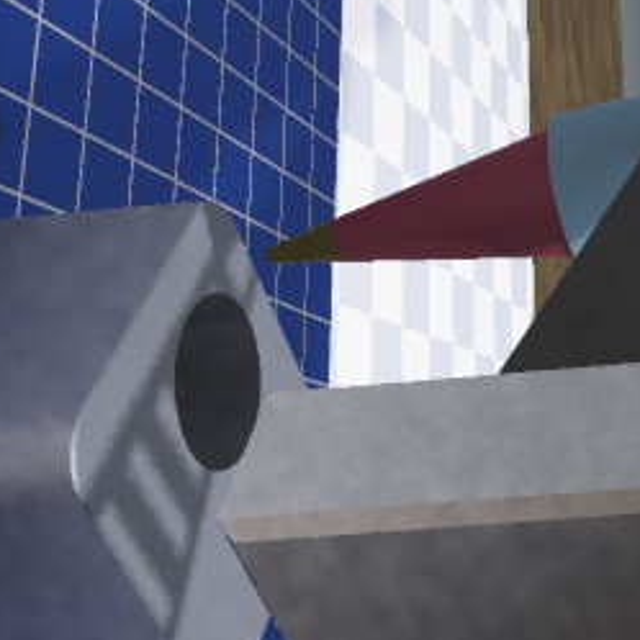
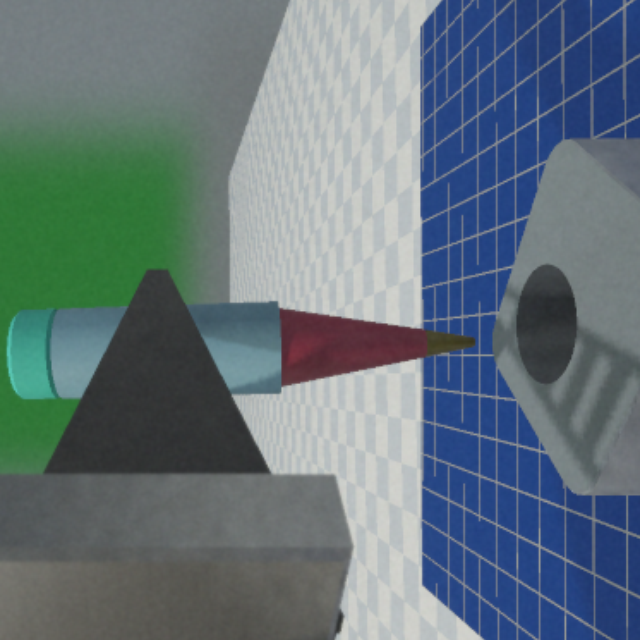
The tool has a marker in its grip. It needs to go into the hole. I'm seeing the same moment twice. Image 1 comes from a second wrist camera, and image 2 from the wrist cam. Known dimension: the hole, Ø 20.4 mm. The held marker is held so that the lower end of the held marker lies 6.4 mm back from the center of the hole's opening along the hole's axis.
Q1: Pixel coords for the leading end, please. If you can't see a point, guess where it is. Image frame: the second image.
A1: (473, 342)

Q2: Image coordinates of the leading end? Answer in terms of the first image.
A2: (268, 255)

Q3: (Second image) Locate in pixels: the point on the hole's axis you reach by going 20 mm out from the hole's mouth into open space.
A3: (426, 324)

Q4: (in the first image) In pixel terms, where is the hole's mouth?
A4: (220, 380)

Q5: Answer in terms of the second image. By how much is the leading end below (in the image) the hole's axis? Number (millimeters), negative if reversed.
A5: 3.1

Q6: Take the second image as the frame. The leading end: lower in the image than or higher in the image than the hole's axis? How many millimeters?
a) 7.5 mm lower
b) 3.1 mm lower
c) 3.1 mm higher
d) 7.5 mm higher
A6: b

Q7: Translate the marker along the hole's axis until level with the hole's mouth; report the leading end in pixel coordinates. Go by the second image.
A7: (507, 342)

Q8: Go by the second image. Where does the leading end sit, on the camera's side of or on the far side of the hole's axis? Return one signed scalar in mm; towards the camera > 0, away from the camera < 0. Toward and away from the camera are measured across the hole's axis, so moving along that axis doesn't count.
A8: -13.5

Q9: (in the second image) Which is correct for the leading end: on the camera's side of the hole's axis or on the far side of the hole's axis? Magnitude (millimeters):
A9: Far side, 13.5 mm

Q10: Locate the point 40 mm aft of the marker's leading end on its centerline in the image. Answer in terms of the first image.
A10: (603, 183)

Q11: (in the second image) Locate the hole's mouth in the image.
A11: (544, 324)

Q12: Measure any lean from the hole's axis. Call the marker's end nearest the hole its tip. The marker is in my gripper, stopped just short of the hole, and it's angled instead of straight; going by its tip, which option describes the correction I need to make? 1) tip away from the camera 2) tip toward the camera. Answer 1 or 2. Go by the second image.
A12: 1

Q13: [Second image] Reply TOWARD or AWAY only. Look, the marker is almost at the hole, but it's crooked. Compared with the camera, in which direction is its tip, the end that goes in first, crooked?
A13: TOWARD

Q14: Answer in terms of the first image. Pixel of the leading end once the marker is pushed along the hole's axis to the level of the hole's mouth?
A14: (215, 260)

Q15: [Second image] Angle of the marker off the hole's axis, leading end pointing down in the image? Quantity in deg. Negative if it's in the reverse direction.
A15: -2

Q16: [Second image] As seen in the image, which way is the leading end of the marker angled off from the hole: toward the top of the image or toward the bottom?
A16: top

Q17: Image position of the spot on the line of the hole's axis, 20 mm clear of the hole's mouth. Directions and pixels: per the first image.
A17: (389, 367)

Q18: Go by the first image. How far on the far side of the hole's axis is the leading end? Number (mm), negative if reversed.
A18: 0.1
